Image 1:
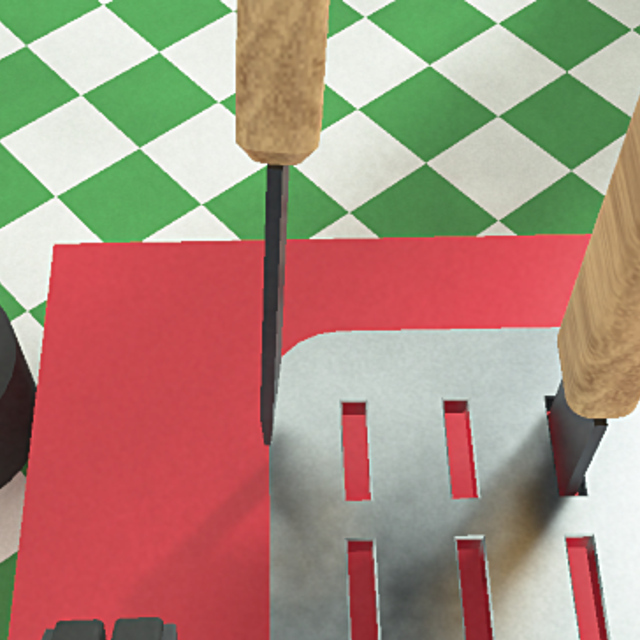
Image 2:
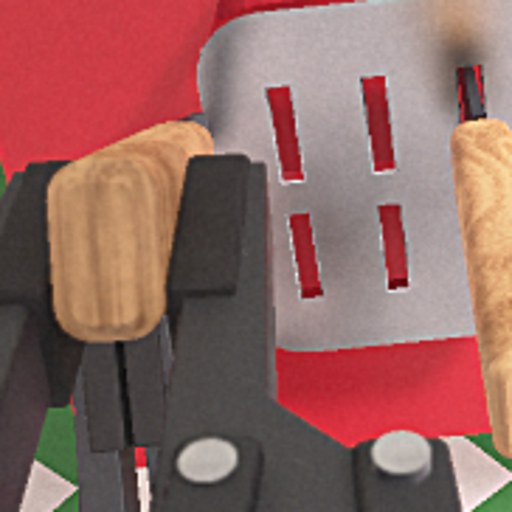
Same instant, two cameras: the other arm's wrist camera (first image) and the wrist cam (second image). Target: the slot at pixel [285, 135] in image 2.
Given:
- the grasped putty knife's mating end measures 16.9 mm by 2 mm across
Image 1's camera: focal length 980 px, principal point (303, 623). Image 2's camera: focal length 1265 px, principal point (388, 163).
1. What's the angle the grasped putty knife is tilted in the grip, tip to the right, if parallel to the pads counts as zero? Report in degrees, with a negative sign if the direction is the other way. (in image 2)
-2
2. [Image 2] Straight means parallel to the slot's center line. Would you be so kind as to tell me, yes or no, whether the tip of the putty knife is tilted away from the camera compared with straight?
Yes
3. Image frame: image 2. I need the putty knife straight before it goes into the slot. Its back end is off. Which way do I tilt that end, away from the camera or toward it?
Away from the camera.
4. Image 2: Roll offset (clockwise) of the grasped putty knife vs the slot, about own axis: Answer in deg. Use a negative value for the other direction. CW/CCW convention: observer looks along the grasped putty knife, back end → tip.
5
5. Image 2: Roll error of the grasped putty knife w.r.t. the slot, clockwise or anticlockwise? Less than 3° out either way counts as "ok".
clockwise
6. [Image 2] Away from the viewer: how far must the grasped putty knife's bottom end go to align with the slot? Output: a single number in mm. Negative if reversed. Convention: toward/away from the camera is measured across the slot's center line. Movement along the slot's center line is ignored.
-4
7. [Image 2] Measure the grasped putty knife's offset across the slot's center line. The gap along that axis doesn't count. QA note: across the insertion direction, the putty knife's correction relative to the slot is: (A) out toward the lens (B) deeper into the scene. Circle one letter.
A
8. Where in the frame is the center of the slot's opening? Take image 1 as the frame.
(355, 448)
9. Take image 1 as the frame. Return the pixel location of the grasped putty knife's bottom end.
(269, 433)
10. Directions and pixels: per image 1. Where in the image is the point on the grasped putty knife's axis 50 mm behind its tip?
(281, 82)
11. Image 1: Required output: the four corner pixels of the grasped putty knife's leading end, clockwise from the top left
(268, 421), (274, 421), (270, 446), (264, 445)
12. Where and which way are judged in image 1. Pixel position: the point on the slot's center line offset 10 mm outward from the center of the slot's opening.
(358, 411)
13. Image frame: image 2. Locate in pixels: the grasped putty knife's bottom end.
(207, 157)
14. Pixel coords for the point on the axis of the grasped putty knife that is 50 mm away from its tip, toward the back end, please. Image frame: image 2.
(175, 187)
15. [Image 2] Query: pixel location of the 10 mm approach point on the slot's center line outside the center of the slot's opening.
(283, 162)
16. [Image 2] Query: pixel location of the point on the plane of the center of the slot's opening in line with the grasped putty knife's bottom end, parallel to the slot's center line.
(210, 144)
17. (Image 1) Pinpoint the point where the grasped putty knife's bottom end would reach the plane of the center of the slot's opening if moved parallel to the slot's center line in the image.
(270, 450)
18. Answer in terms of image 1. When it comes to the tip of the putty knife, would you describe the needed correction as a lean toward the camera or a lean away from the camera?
Away
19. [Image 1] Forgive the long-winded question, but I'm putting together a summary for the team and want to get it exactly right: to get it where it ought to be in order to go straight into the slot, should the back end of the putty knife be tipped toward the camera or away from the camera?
Toward
